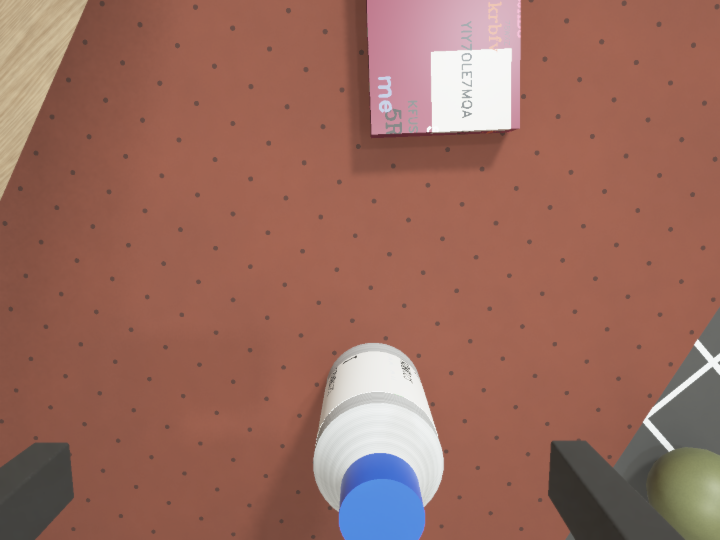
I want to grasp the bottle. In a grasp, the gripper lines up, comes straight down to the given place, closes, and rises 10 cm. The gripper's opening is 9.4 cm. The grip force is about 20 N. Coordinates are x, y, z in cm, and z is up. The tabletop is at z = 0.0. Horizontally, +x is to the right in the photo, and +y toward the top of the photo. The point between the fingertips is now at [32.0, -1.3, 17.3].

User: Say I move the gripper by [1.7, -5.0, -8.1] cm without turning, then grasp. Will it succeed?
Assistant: Yes.
